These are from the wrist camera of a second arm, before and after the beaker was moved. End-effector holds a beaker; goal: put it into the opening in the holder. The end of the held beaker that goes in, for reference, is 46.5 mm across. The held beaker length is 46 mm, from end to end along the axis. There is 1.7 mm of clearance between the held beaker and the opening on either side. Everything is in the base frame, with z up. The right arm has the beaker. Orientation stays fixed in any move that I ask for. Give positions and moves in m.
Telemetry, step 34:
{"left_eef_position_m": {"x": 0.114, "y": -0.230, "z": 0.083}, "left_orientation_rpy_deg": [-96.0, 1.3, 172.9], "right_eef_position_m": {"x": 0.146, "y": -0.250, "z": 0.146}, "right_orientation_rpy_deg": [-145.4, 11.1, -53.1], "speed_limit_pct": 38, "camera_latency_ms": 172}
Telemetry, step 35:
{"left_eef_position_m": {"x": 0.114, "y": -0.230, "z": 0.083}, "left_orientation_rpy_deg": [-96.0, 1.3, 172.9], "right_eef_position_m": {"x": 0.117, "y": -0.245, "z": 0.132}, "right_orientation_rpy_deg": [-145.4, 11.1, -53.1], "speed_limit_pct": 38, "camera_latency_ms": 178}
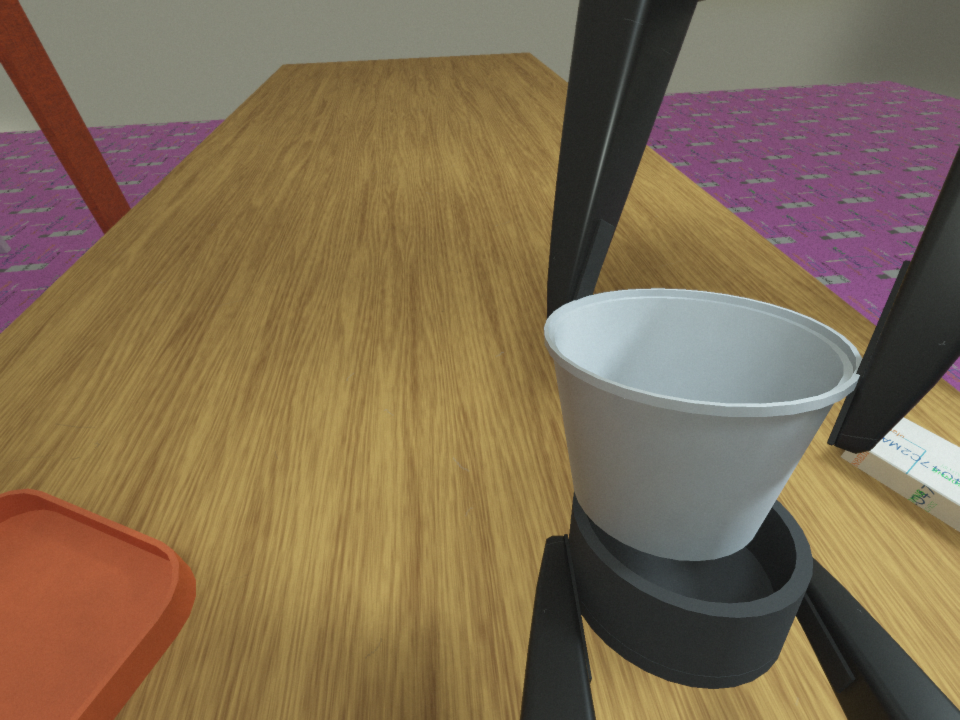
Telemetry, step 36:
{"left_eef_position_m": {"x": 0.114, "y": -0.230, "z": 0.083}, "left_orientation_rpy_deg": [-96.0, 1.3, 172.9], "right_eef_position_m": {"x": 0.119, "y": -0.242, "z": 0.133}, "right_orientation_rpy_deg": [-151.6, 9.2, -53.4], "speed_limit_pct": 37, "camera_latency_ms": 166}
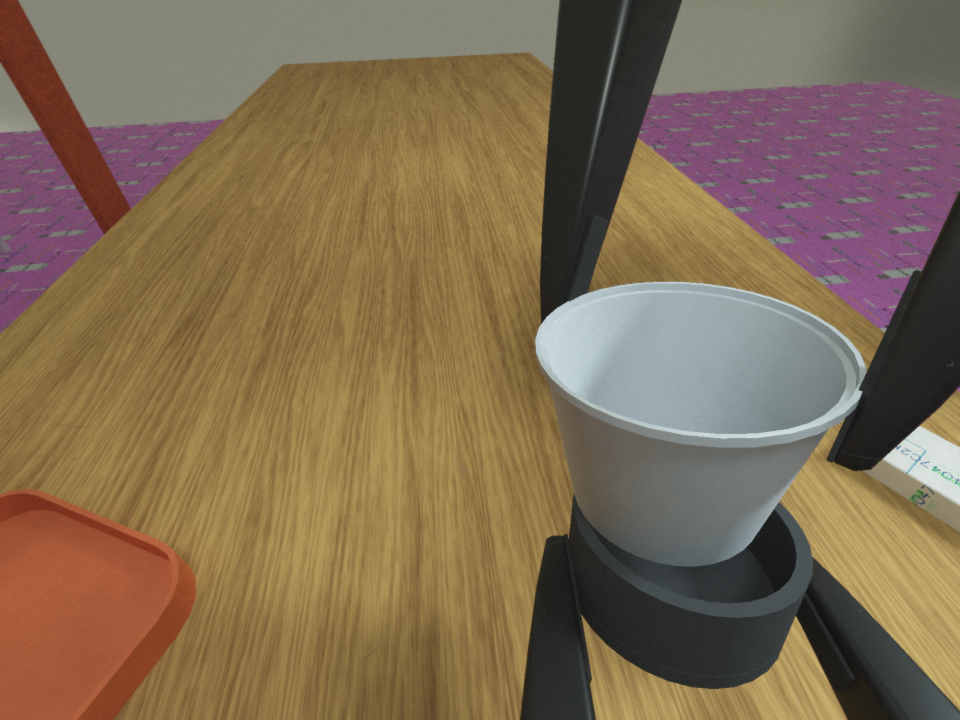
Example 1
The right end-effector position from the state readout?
{"x": 0.119, "y": -0.242, "z": 0.133}

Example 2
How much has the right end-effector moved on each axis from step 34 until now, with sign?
{"x": -0.027, "y": 0.008, "z": -0.013}
